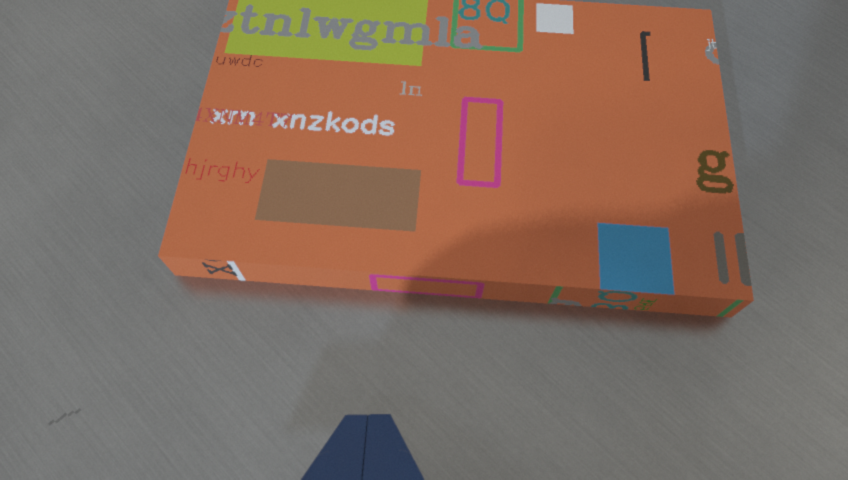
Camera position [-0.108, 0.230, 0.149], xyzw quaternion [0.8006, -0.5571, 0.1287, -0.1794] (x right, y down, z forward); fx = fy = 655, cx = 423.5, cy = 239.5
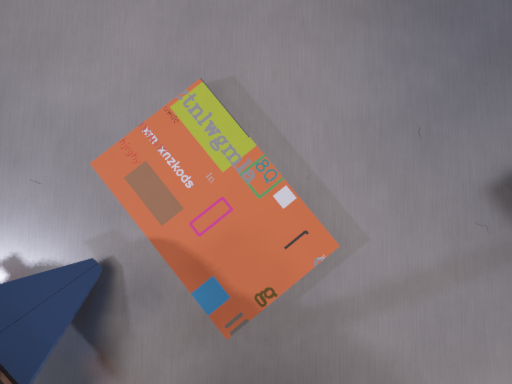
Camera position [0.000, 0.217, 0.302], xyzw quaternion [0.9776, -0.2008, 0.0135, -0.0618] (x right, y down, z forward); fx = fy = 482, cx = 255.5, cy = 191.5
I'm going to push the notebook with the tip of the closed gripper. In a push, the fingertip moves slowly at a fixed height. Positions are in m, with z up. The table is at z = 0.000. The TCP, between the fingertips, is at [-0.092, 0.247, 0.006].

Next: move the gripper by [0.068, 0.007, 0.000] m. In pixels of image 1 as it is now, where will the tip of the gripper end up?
[446, 170]

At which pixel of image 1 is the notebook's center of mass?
[461, 133]

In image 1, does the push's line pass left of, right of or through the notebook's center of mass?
Through it

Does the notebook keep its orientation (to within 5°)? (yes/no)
yes
